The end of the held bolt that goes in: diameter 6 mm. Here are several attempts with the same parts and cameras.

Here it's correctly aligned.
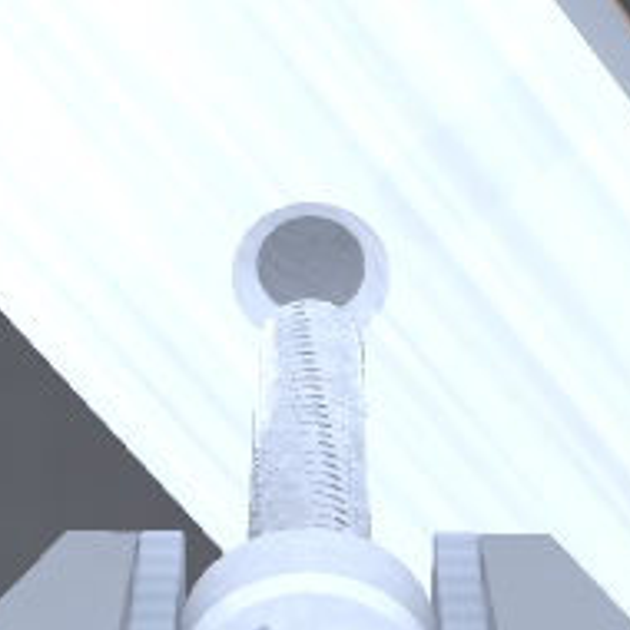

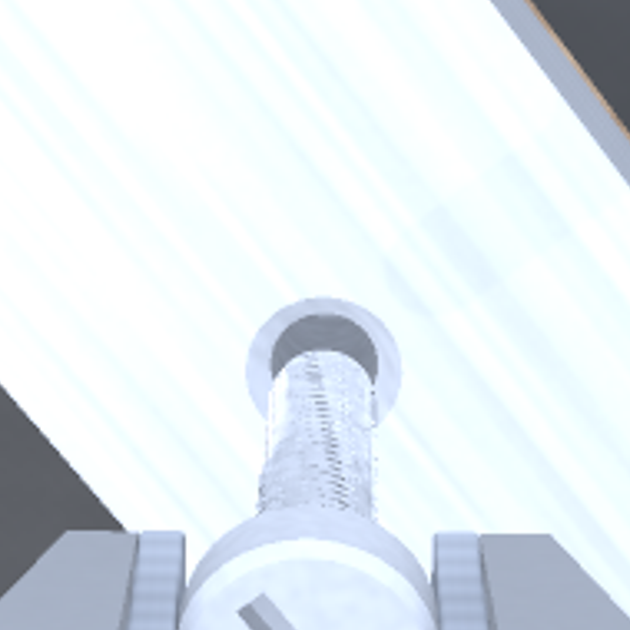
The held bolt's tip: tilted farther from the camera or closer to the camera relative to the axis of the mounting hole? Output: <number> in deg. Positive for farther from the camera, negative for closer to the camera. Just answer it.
0

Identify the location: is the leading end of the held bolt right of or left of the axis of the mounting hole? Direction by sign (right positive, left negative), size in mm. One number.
0.0

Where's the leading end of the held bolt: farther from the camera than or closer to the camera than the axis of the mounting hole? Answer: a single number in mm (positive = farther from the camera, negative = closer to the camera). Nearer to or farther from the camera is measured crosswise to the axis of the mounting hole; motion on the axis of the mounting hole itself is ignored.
-1.6

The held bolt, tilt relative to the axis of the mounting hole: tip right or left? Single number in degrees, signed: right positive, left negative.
0

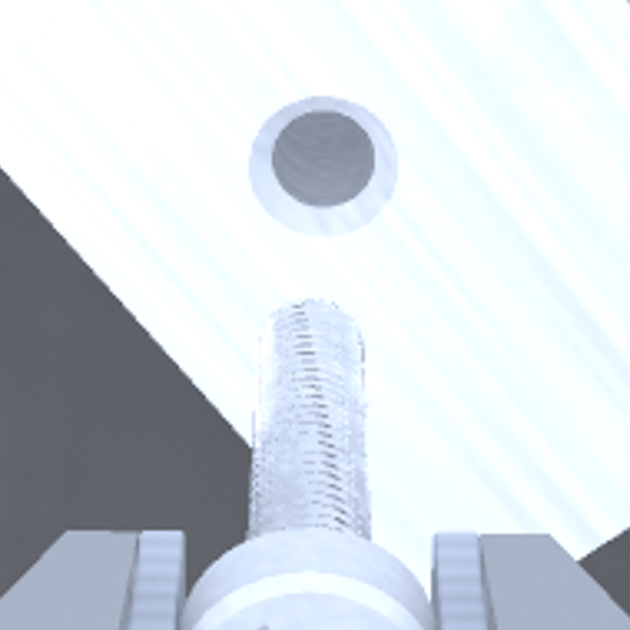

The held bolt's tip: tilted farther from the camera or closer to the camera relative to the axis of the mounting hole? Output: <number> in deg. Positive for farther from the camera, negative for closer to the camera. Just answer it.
0

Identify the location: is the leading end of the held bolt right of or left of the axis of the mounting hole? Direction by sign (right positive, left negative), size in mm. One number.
-0.8

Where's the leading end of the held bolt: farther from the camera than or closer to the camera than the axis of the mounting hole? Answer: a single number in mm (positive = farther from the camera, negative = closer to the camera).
2.7

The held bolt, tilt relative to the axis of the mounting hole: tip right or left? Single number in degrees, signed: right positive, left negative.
0

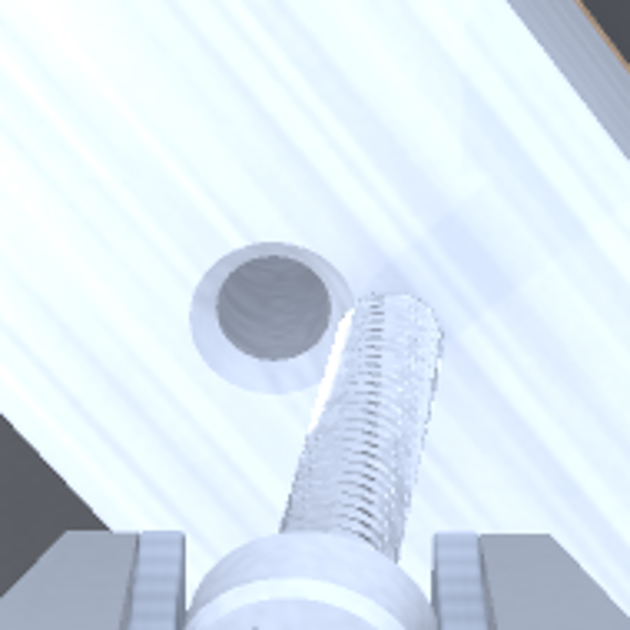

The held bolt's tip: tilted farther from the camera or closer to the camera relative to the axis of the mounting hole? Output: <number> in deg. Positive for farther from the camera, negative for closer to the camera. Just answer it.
-1

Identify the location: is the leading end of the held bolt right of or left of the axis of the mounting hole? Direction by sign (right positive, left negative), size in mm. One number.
6.6

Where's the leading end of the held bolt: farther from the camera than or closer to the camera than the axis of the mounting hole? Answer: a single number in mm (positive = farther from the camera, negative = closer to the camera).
0.3

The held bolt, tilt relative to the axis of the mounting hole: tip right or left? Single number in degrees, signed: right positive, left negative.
8

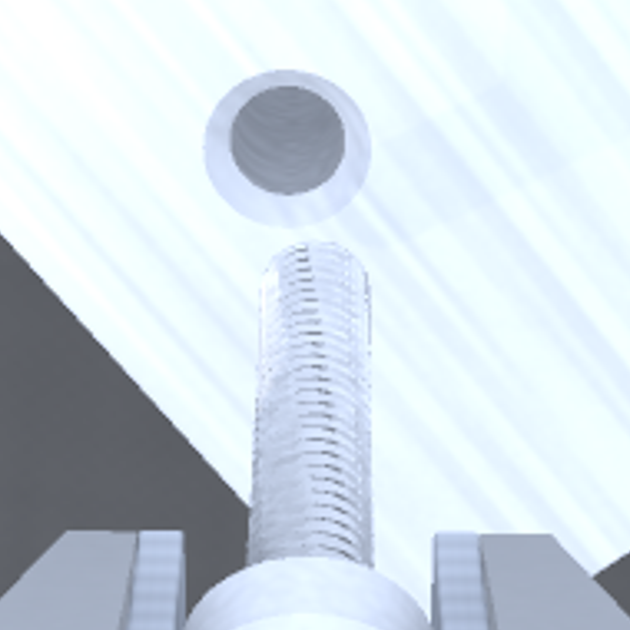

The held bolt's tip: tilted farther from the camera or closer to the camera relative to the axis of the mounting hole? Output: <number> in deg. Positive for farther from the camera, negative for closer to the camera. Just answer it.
-9

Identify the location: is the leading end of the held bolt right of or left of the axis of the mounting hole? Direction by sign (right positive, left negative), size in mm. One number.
1.7

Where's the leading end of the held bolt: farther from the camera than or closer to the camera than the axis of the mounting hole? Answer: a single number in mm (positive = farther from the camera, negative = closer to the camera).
5.6

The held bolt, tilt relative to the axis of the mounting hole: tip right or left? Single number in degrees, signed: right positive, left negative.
0

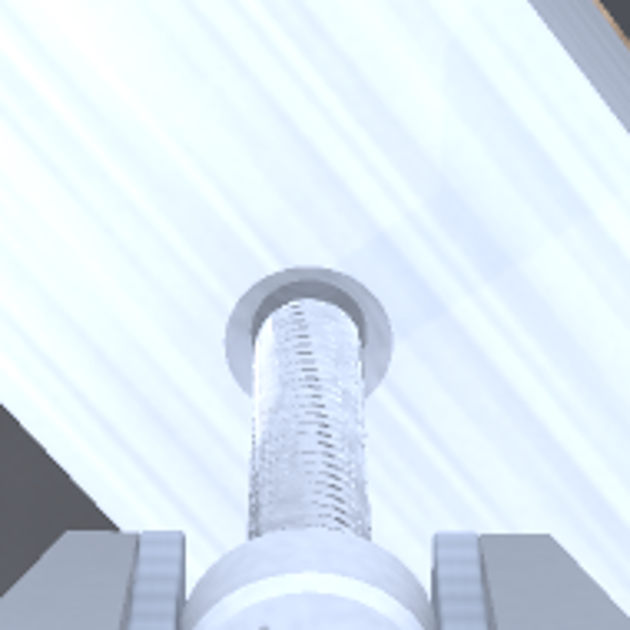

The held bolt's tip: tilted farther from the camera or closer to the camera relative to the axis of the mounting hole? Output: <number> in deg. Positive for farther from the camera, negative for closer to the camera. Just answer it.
0

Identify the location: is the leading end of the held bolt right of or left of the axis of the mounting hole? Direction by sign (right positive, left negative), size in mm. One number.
0.0

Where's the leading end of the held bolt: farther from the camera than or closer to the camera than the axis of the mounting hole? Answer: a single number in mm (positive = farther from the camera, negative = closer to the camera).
0.0

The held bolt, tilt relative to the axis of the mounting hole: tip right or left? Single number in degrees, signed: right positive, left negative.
0

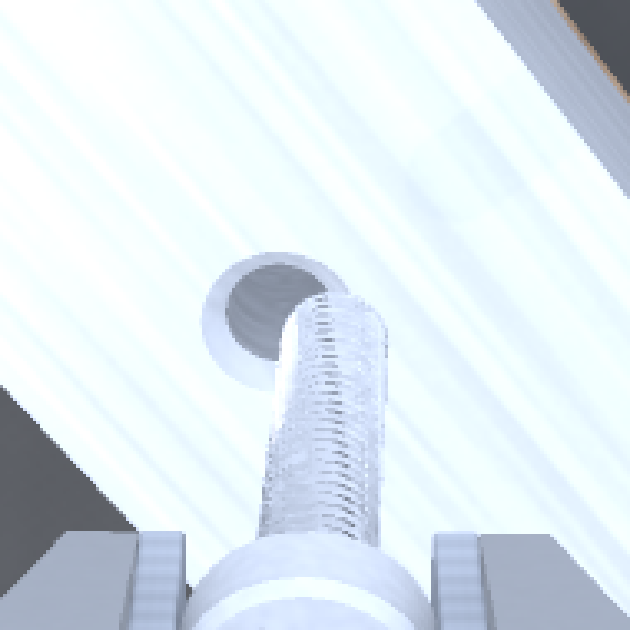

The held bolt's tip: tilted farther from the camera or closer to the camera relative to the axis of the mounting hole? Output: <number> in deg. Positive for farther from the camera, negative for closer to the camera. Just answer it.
0

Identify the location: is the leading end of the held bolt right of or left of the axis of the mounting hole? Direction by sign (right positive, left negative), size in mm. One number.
3.2

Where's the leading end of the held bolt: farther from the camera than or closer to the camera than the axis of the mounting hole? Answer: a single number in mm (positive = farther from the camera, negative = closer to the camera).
-4.1

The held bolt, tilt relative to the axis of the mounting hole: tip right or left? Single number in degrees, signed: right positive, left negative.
2
